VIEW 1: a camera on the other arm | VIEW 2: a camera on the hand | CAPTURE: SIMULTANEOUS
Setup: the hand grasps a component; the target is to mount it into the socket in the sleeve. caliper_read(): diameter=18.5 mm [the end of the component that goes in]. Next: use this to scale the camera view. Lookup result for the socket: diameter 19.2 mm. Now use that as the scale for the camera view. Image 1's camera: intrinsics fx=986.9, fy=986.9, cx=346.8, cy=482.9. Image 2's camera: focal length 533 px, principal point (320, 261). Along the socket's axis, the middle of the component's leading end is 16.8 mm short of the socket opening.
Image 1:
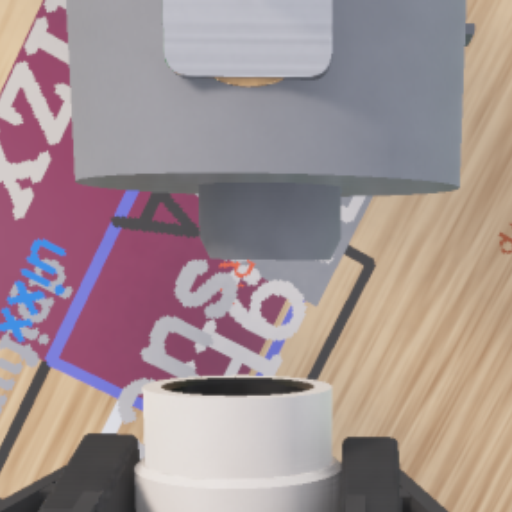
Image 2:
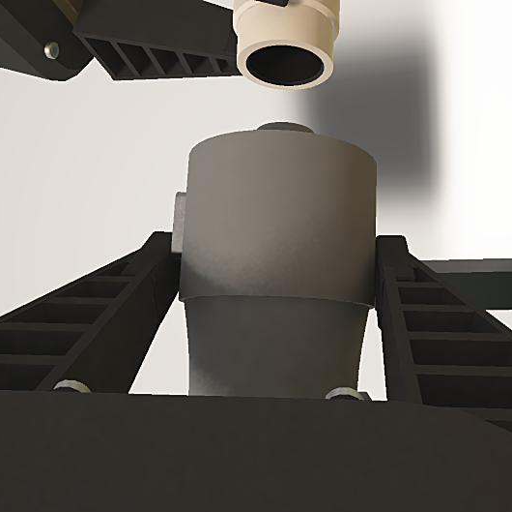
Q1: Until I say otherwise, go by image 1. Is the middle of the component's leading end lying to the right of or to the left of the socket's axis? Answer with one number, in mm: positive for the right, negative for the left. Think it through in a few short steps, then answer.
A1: Tip at (270, 259), socket at (238, 386)
Gap along the axis ≈ 16.8 mm
Pushed straight in, it lands at (271, 386)
Its miss has a component of 33.2 px to the right
Scale that way ≈ 7.4 px/mm
Offset = 33.2 / 7.4 = 4.5 mm
So: 4.5
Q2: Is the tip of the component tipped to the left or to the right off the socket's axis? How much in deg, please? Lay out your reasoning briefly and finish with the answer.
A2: Tip at (270, 259)
30 mm back along its center line: (269, 12)
If it were straight, that would be at (269, 13)
The difference has a component of 0.1 px to the left
At about 8.02 px/mm, that's 0.1 / 8.02 = 0.0 mm
Its back end leans asin(0.0 / 30) = 0° that way
So: 0°
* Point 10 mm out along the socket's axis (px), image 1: (237, 311)
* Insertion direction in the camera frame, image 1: [-0.01, 0.98, 0.22]
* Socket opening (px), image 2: (285, 67)
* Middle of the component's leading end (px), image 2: (285, 134)
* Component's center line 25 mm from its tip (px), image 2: (281, 225)
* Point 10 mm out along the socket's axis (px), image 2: (284, 102)
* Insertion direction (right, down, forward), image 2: [0.02, -0.99, 0.16]
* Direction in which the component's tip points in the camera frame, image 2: [0.03, -0.99, 0.16]
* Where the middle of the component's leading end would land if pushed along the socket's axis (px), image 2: (287, 75)
